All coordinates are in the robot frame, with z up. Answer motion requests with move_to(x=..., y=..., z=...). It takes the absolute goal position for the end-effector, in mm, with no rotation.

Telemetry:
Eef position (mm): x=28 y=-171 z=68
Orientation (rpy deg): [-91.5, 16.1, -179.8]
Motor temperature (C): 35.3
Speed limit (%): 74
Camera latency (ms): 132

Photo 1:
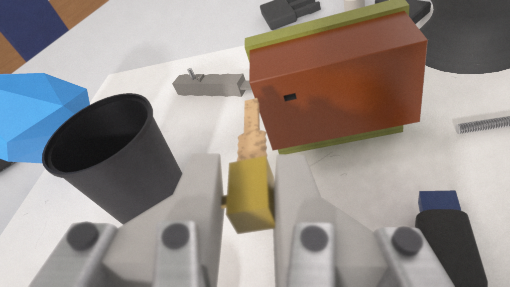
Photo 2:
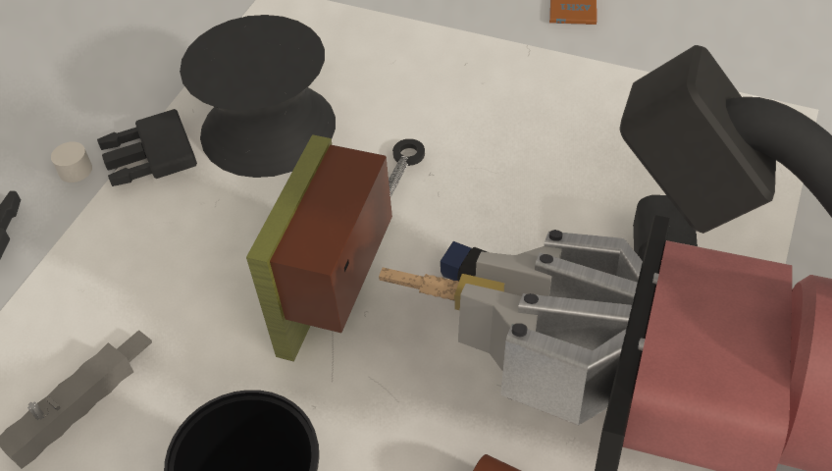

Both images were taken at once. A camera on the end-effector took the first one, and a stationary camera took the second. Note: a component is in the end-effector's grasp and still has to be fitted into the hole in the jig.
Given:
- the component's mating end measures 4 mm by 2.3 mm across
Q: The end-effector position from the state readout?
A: x=28 y=-171 z=68
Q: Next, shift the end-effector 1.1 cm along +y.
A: move_to(x=28, y=-160, z=68)
